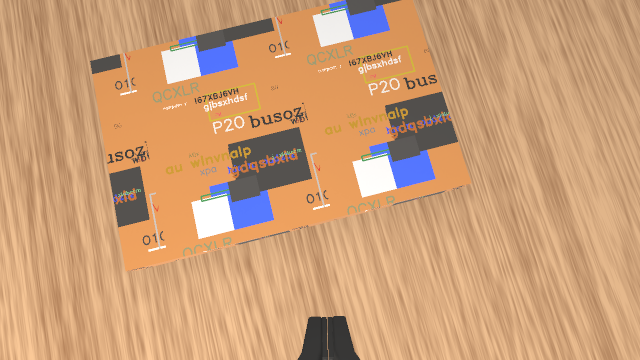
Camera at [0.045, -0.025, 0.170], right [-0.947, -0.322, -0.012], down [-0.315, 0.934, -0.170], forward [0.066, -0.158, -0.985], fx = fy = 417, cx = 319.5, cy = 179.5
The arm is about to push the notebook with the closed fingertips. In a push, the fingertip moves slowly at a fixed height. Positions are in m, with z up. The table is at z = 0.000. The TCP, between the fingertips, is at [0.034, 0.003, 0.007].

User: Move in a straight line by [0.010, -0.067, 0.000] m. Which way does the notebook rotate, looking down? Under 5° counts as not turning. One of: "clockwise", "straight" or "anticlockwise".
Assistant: anticlockwise

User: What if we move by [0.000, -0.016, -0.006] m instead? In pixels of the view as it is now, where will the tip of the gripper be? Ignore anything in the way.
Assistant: [340, 290]

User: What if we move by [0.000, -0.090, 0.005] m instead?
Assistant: [399, 110]

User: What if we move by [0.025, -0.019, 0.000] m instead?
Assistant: [280, 263]
